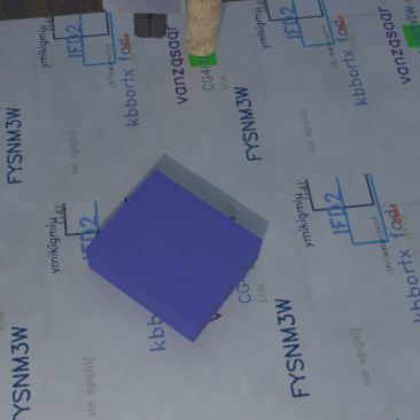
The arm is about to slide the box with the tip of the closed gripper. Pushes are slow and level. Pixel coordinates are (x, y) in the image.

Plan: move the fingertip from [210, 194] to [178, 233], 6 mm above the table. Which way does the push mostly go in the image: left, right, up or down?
down

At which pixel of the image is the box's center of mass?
[173, 254]

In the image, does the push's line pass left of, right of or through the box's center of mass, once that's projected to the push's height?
Left of it

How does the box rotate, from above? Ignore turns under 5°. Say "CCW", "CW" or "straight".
CCW
